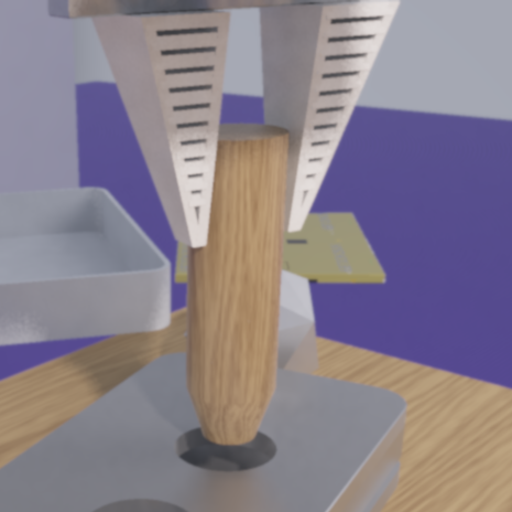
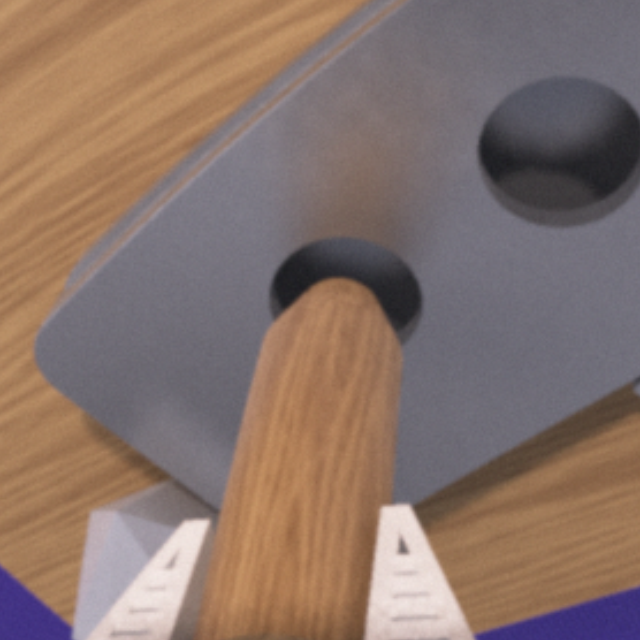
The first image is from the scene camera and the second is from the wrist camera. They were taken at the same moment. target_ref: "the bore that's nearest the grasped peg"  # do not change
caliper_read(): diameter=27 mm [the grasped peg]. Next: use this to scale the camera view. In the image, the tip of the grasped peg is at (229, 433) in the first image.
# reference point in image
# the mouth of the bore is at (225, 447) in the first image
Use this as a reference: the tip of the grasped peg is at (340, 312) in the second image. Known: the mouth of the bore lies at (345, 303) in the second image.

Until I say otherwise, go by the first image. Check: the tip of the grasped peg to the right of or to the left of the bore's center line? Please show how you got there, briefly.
Tip at (229, 433), bore at (225, 447)
Gap along the axis ≈ 5.5 mm
Pushed straight in, it lands at (228, 448)
Its miss has a component of 3.6 px to the right
Scale that way ≈ 3.22 px/mm
Offset = 3.6 / 3.22 = 1.1 mm
Answer: right
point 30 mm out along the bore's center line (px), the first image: (227, 358)
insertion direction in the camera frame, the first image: [0.03, 0.90, 0.43]
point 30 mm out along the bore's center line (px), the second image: (330, 393)
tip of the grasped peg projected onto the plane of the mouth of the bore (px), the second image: (342, 297)
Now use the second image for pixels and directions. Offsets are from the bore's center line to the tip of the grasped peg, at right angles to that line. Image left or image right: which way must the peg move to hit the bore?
Image right
